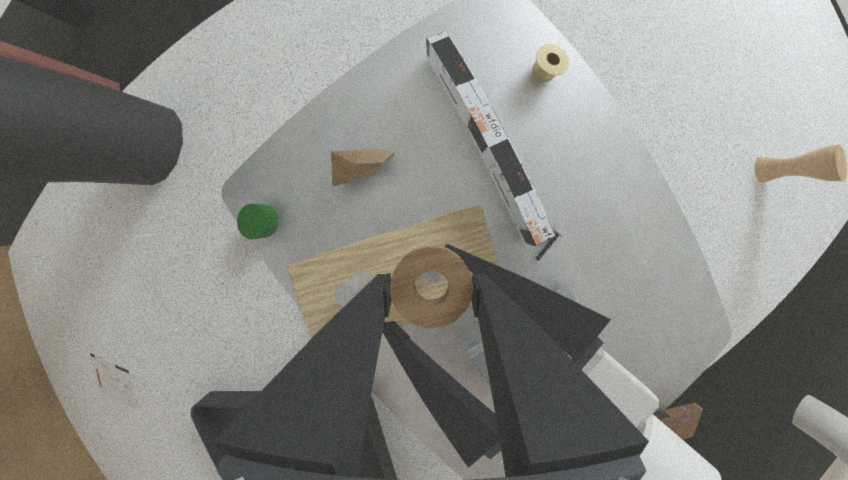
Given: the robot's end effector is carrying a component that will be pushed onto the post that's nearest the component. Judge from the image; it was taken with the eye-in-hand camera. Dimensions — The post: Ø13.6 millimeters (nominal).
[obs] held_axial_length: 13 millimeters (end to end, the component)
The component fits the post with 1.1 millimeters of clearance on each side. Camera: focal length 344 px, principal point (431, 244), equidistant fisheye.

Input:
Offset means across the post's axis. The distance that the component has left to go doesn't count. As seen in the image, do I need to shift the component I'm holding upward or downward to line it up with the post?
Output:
upward
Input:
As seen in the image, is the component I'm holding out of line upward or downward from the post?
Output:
downward
